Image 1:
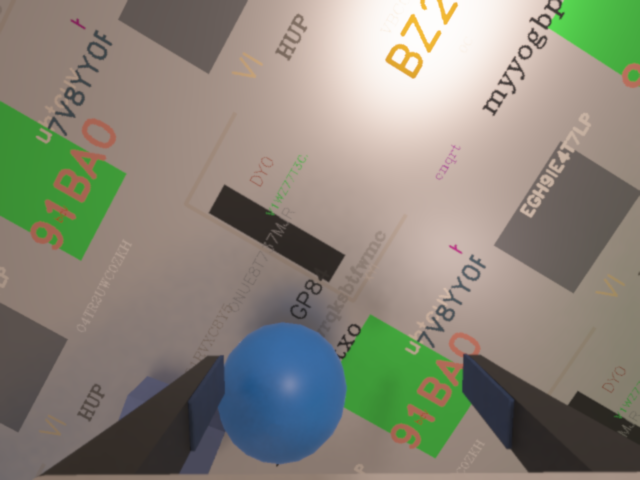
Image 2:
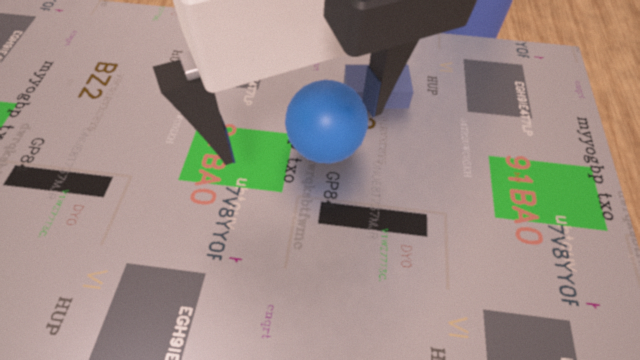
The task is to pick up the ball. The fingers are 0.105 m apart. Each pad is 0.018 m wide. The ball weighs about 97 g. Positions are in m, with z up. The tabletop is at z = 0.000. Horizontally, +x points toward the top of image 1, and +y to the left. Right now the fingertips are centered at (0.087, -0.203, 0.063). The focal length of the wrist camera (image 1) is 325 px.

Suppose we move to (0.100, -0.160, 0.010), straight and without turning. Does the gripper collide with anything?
No

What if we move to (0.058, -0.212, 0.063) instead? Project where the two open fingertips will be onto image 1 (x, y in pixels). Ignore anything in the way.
(247, 435) and (480, 434)

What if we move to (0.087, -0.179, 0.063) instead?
(171, 373) and (408, 372)

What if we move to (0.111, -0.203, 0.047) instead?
(232, 309) and (450, 308)

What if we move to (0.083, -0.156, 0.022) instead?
(163, 344) and (348, 343)

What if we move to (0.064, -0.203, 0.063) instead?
(226, 422) and (460, 420)

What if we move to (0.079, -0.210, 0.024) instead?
(257, 352) and (444, 351)

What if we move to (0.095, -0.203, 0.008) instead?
(250, 315) and (423, 314)

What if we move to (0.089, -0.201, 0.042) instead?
(232, 348) and (441, 347)
